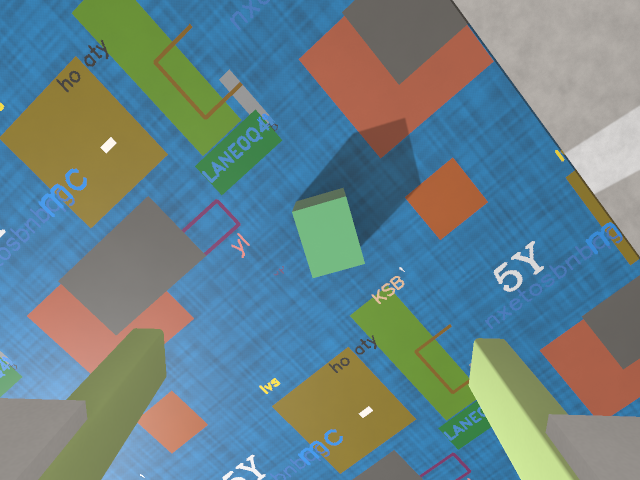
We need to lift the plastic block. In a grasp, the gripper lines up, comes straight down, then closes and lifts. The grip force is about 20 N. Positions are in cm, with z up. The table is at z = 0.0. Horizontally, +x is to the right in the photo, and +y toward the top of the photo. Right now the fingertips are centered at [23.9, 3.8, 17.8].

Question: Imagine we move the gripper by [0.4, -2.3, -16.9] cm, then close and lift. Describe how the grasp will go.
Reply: It slips out as the fingers close.
